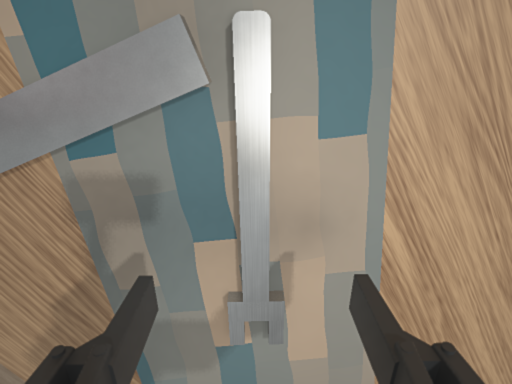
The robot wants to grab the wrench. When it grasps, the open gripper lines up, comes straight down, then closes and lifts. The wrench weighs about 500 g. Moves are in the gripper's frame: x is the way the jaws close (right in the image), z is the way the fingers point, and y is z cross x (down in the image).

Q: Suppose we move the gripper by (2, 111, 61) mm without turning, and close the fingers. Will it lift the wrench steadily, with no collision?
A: No.

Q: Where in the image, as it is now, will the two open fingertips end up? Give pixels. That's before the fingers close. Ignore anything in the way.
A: (196, 346) and (316, 345)

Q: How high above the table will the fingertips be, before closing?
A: 8 mm

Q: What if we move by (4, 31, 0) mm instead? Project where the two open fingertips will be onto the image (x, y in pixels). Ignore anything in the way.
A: (171, 337) and (352, 335)

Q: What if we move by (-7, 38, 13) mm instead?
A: (159, 328) and (326, 326)

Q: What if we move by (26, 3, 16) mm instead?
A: (210, 277) and (387, 275)
